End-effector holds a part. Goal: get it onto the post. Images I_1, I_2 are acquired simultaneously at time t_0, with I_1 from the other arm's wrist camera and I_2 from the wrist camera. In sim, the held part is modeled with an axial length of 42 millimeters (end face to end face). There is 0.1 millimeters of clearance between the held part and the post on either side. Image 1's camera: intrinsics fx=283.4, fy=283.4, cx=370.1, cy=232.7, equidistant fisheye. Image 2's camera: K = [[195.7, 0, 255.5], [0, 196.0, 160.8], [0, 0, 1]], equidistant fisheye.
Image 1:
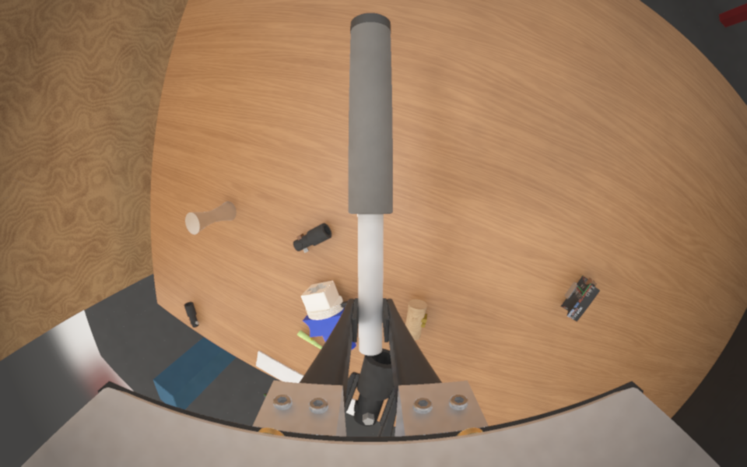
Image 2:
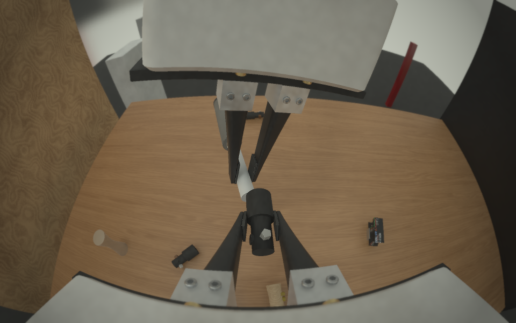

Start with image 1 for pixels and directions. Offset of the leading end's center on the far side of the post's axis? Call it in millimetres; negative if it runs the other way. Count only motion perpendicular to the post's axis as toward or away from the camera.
-3.4
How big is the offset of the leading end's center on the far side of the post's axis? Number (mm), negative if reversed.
-3.4
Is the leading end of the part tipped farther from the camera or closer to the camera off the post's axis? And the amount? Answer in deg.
2 degrees closer
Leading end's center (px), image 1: (383, 357)
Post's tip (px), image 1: (370, 349)
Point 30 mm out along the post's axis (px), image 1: (370, 397)
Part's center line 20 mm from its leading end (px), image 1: (374, 388)
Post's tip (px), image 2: (248, 197)
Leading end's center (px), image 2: (258, 195)
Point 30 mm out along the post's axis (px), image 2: (260, 233)
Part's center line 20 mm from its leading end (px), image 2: (260, 220)
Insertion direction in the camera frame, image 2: [-0.27, -0.65, 0.71]
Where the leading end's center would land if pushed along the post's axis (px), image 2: (257, 193)
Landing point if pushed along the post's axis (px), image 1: (383, 353)
